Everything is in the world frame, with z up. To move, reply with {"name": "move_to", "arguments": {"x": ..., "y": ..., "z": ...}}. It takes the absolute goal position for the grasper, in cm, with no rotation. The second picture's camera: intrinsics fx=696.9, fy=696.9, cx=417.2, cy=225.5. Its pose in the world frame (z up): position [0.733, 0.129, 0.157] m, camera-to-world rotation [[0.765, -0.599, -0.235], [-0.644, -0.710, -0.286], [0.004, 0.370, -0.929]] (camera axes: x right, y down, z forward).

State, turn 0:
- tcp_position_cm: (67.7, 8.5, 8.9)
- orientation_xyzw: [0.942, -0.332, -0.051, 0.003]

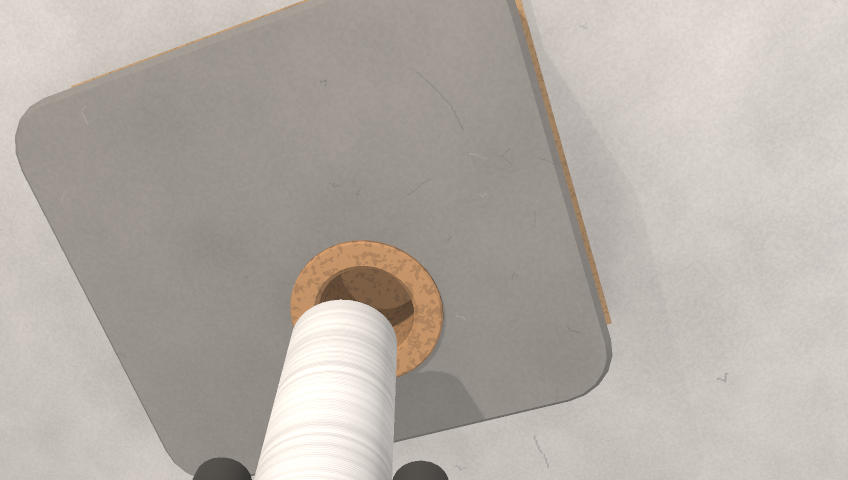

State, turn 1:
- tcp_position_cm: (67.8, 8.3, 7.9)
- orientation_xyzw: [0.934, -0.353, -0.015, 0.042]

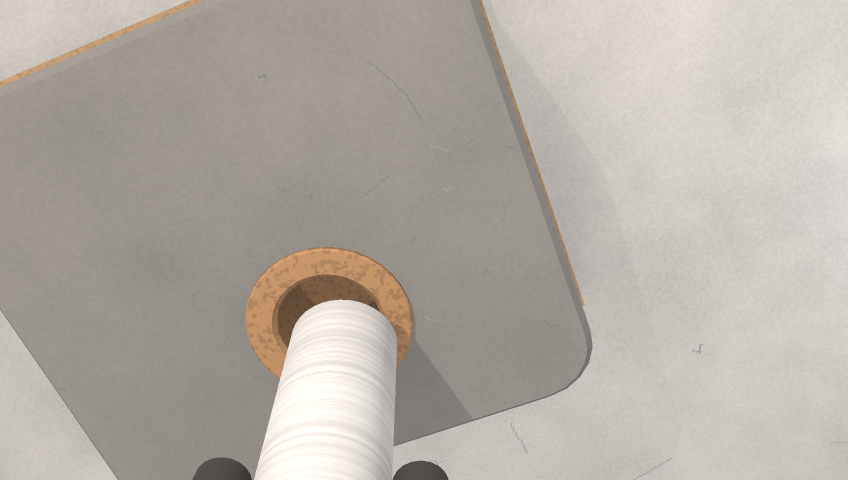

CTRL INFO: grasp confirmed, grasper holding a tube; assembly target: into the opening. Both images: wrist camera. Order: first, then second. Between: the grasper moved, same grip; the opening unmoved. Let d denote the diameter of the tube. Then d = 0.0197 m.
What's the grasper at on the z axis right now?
7.9
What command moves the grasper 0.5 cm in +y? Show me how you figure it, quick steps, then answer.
Now at (67.8, 8.3, 7.9)
Move by (0.0, 0.5, 0.0)
x: 67.8 + 0.0 = 67.8
y: 8.3 + 0.5 = 8.8
z: 7.9 + 0.0 = 7.9
=> {"name": "move_to", "arguments": {"x": 67.8, "y": 8.8, "z": 7.9}}
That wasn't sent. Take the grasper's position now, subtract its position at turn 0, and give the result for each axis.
(0.1, -0.2, -1.0)
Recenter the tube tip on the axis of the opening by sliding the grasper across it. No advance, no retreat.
{"name": "move_to", "arguments": {"x": 67.7, "y": 8.6, "z": 7.9}}
